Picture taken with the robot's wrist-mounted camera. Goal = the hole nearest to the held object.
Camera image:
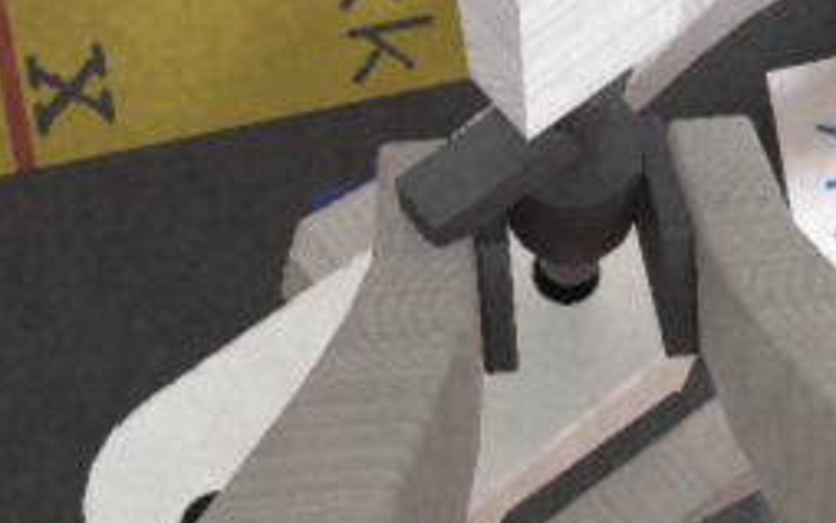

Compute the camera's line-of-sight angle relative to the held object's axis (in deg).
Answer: 23

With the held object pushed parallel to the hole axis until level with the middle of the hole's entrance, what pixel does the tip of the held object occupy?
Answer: [565, 274]

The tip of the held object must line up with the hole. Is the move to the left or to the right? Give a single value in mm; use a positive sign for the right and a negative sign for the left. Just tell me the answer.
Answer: 0.0

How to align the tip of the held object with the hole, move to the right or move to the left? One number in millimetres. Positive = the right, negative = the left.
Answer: 0.0

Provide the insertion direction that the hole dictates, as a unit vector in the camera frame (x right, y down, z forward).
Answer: [-0.12, 0.51, 0.85]

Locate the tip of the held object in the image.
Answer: [569, 256]

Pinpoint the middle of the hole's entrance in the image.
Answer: [565, 272]

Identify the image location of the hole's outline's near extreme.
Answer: [558, 303]

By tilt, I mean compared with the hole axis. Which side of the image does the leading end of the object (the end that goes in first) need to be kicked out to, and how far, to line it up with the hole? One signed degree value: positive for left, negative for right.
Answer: 4°

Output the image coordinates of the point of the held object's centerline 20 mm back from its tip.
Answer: [572, 139]

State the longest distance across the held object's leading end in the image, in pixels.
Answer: 62

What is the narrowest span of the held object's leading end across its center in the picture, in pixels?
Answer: 57

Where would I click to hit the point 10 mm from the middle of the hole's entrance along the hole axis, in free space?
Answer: [577, 220]

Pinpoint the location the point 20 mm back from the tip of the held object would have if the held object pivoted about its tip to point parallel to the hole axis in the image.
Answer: [596, 140]
